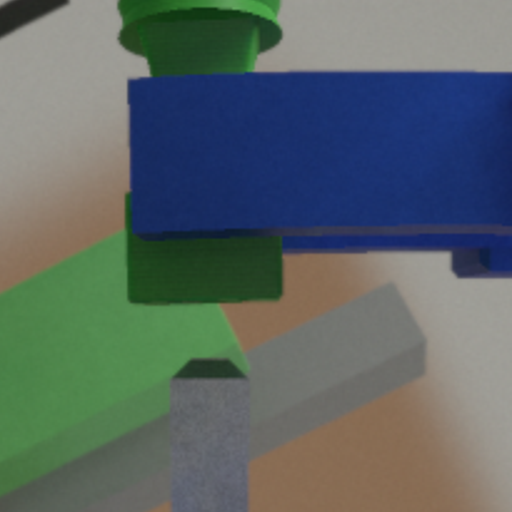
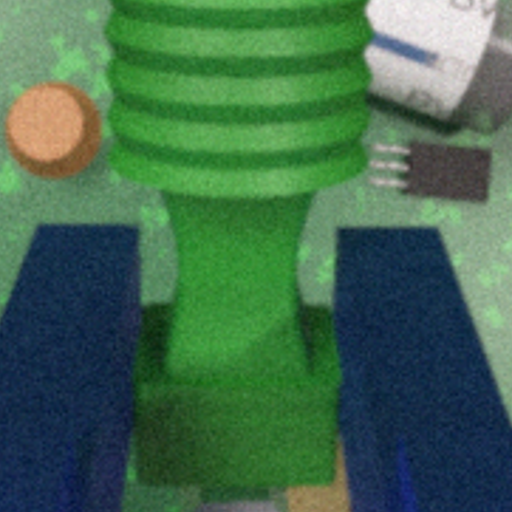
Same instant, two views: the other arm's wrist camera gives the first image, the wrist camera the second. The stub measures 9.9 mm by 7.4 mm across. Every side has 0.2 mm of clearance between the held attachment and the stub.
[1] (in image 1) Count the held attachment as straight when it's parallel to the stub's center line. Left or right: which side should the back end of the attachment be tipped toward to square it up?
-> Right
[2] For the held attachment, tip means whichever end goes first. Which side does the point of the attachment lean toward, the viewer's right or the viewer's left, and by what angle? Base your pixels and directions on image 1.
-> The viewer's right, 2°
